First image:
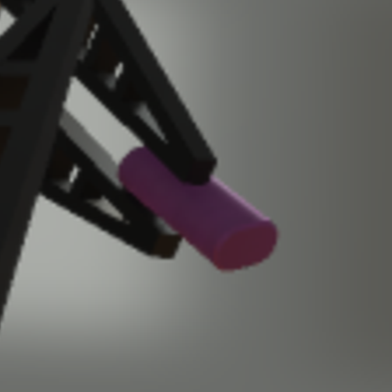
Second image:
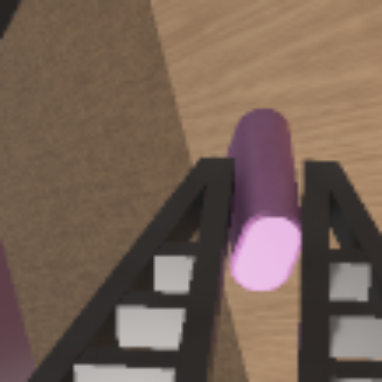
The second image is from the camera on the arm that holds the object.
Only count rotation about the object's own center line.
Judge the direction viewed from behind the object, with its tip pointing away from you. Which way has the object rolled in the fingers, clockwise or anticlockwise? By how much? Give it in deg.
clockwise, 18°
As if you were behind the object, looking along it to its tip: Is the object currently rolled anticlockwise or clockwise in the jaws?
clockwise
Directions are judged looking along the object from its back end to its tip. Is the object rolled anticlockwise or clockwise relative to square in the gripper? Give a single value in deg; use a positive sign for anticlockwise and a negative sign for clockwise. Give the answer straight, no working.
-18
